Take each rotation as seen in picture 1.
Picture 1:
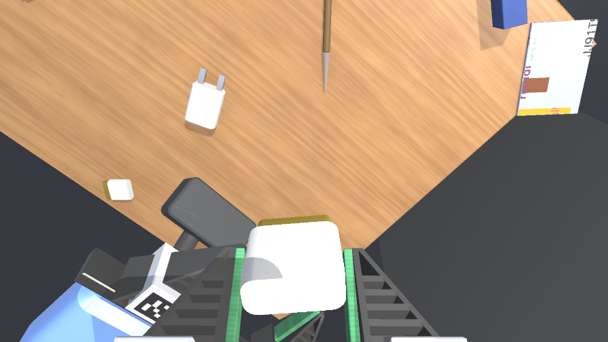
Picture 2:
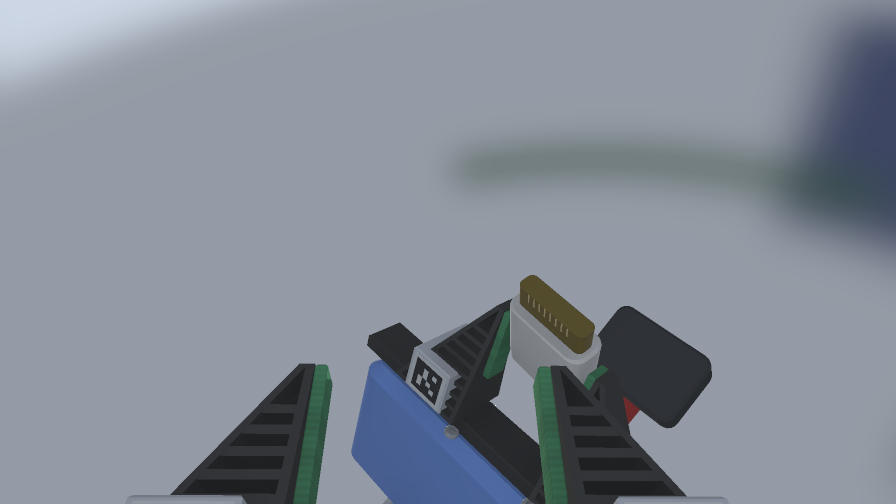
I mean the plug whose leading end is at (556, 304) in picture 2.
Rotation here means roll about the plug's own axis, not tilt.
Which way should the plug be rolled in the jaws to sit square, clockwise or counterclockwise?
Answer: Clockwise
